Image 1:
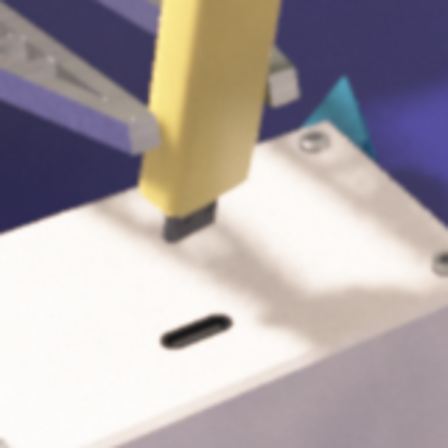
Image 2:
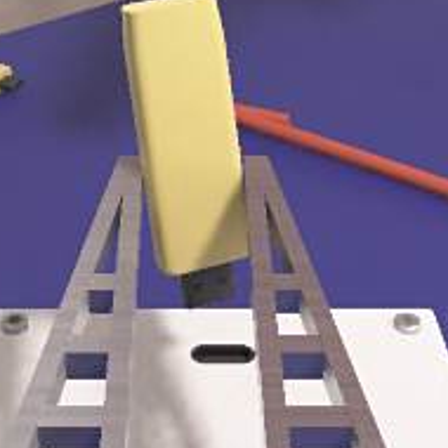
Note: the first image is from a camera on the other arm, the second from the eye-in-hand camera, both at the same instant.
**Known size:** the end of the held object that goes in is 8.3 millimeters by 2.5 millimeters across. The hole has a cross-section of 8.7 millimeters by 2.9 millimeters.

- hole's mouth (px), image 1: (196, 331)
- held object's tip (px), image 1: (188, 229)
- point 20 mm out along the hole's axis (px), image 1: (184, 204)
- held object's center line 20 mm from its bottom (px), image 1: (207, 101)
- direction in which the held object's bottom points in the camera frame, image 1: [-0.22, 0.76, 0.61]
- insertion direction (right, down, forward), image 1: [-0.03, 0.80, 0.60]
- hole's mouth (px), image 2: (222, 354)
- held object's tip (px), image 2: (210, 301)
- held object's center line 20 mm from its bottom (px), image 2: (192, 174)
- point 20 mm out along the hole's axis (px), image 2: (224, 242)
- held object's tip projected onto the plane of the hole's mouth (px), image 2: (209, 372)
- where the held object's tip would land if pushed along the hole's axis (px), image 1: (196, 308)
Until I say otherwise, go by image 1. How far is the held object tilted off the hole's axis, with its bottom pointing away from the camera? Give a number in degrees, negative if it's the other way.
4
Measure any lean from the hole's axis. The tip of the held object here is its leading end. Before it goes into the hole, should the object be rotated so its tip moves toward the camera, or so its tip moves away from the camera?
It should be rotated so its tip moves toward the camera.
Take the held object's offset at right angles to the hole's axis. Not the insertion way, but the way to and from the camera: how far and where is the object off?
4.6 mm too far from the camera
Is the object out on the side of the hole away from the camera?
Yes
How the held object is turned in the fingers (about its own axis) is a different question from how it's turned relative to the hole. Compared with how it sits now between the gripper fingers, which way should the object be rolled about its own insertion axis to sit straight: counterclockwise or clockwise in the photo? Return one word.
clockwise
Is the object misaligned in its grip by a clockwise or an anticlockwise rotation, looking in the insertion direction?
Anticlockwise
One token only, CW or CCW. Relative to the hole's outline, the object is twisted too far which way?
CCW
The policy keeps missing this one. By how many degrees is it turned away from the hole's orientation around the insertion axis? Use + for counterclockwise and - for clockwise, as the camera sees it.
16°
